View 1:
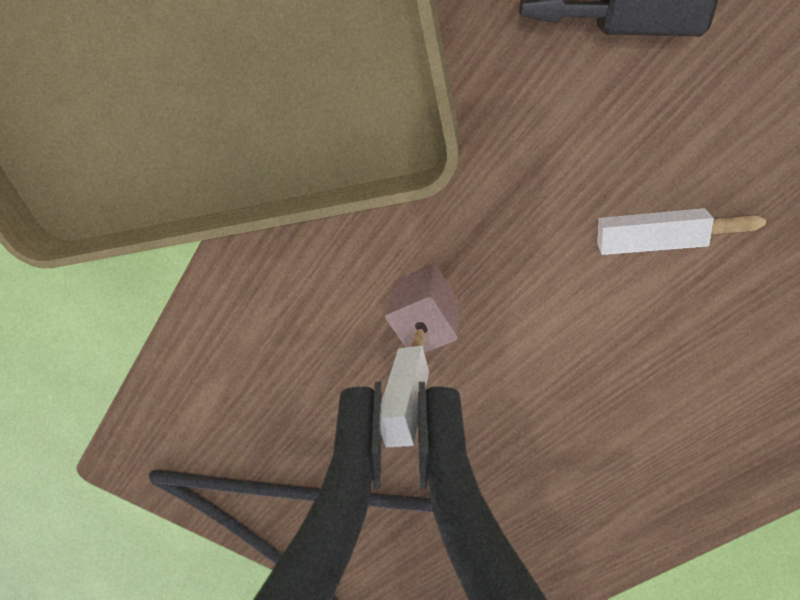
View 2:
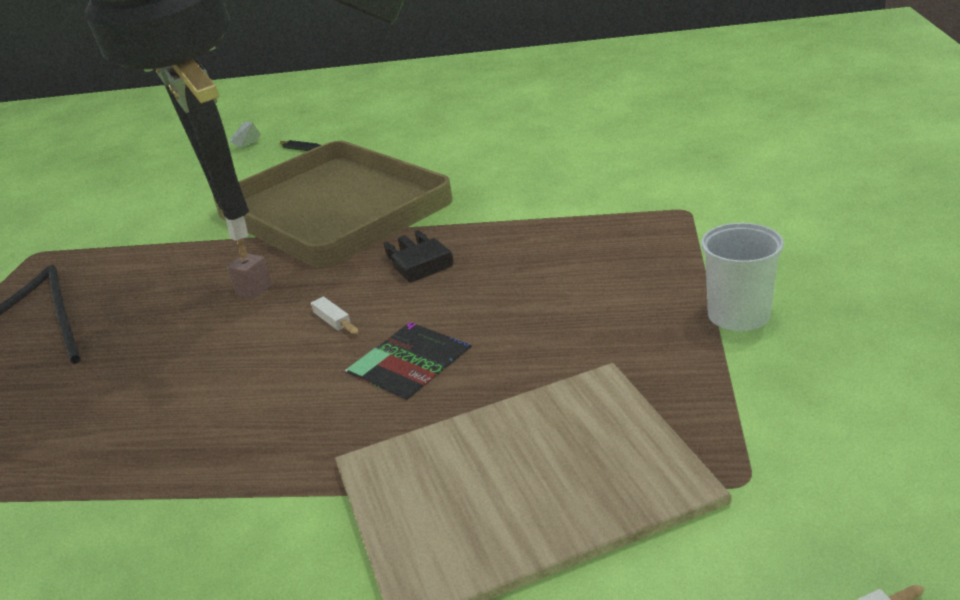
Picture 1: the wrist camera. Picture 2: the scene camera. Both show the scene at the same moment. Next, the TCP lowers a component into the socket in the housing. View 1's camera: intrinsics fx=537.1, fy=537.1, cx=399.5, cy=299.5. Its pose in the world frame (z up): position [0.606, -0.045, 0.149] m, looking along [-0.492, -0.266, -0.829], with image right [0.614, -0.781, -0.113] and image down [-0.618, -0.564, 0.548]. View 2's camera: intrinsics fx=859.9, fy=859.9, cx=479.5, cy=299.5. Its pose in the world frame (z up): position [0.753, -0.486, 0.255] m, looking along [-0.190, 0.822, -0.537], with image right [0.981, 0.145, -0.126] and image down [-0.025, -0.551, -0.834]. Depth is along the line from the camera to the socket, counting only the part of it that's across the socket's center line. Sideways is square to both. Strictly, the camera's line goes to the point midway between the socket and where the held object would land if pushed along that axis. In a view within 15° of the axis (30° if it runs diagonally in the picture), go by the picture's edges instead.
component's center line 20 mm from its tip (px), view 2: (236, 226)
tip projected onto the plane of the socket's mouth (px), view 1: (421, 327)
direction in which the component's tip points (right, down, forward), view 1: [0.17, -0.48, 0.86]
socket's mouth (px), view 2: (245, 261)
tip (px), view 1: (421, 331)
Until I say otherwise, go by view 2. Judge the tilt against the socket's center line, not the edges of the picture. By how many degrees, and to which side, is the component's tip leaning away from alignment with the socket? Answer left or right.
4 degrees, left
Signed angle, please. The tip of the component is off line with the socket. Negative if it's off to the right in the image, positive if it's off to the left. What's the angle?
4°
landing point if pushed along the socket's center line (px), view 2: (245, 262)
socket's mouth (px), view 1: (421, 327)
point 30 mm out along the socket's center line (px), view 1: (411, 404)
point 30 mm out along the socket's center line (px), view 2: (230, 214)
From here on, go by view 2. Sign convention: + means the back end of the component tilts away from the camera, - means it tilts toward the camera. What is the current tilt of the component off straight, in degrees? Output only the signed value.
+4
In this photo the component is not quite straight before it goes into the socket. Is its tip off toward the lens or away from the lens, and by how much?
Toward the lens, 4°
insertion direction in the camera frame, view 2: [0.13, 0.83, 0.54]
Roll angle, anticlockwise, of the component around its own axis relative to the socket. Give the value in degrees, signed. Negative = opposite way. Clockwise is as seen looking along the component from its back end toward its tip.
-16
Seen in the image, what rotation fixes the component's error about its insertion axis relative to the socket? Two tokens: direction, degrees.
anticlockwise 16
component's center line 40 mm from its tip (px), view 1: (395, 431)
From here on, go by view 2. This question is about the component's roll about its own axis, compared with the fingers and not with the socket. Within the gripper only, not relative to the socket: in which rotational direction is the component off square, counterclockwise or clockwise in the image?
Counterclockwise
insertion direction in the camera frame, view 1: [0.11, -0.55, 0.83]
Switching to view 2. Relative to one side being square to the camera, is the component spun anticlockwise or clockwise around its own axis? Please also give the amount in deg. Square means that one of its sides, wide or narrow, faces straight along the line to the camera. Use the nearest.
Can't tell exactly from this view: somewhere between 8° clockwise and 55° anticlockwise. I'd look again from closer, or from another side.
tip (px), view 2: (244, 259)
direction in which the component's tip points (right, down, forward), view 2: [0.09, 0.88, 0.46]
